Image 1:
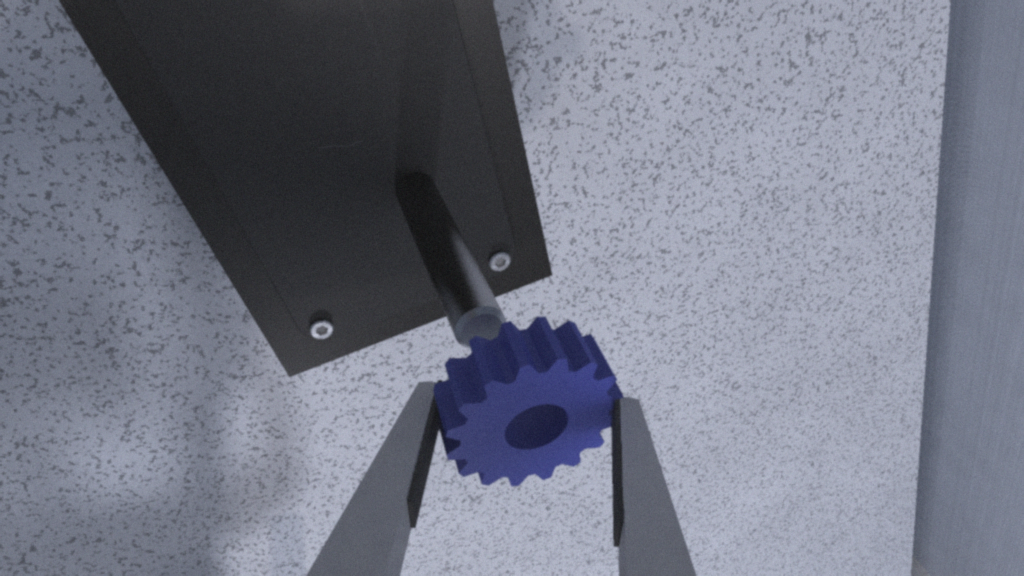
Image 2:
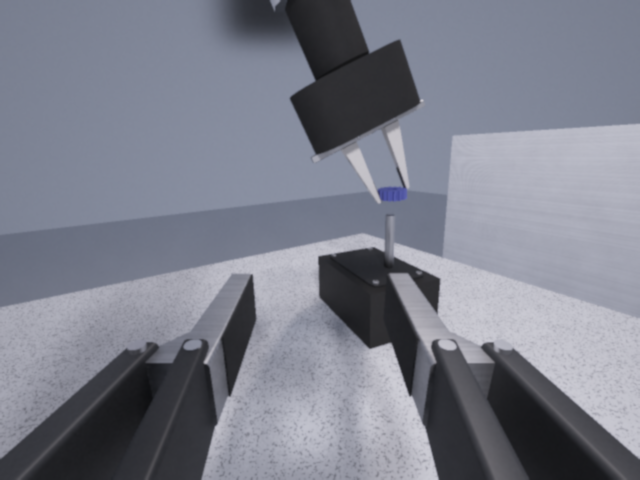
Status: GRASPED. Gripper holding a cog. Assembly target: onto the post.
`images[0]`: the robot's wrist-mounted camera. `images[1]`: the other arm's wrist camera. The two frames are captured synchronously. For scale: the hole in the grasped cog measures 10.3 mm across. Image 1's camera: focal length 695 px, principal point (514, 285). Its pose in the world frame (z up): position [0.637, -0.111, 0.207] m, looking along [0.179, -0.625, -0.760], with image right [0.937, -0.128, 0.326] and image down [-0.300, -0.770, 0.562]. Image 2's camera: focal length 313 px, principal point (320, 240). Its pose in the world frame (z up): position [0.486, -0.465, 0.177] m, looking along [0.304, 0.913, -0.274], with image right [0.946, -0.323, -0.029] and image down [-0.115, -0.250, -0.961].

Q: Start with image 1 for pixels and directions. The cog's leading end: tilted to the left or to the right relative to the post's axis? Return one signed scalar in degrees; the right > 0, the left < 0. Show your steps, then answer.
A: Leading end at (519, 383)
10 mm back along its center line: (538, 430)
If it were straight, that would be at (540, 427)
The difference has a component of 3.6 px to the left
At about 6.57 px/mm, that's 3.6 / 6.57 = 0.5 mm
Its rear end leans asin(0.5 / 10) = 3° that way, so its leading end points to the right
Answer: 3
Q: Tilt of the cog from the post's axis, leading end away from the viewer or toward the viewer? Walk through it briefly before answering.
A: Leading end at (519, 383)
10 mm back along its center line: (538, 430)
If it were straight, that would be at (540, 427)
The difference has a component of 1.5 px away from the viewer
At about 4.14 px/mm, that's 1.5 / 4.14 = 0.4 mm
Its rear end leans asin(0.4 / 10) = 2° that way, so its leading end points toward the viewer
Answer: toward
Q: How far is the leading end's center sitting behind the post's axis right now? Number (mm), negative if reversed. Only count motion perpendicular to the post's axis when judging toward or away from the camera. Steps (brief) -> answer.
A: Image 1: leading end at (519, 383), post at (482, 331)
Image 2: leading end at (392, 198), post at (390, 214)
Let g be the gap along the axis, d the offset away from image 1's camera, and s the offset to the right in image 1
s ≈ 1.8 mm
In image 1 it looks 10.3 mm out along the axis: 0.68 g + 0.74 d - 0.01 s = 10.3
In image 2 it looks 15.6 mm out along the axis: 0.98 g - 0.15 d + 0.13 s = 15.6
Solving: g = 15.6 mm, d = -0.4 mm
Answer: -0.4
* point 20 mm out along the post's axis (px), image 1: (518, 408)
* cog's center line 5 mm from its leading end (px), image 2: (392, 193)
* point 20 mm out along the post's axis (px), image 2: (391, 194)
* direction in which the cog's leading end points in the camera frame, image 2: [0.06, 0.94, 0.33]
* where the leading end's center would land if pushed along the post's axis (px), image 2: (391, 213)
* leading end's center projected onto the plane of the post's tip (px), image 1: (490, 325)
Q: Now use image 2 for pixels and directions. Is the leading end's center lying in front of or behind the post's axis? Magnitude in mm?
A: 1.5 mm behind
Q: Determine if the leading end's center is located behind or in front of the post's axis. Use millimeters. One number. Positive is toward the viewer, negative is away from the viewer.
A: -1.5
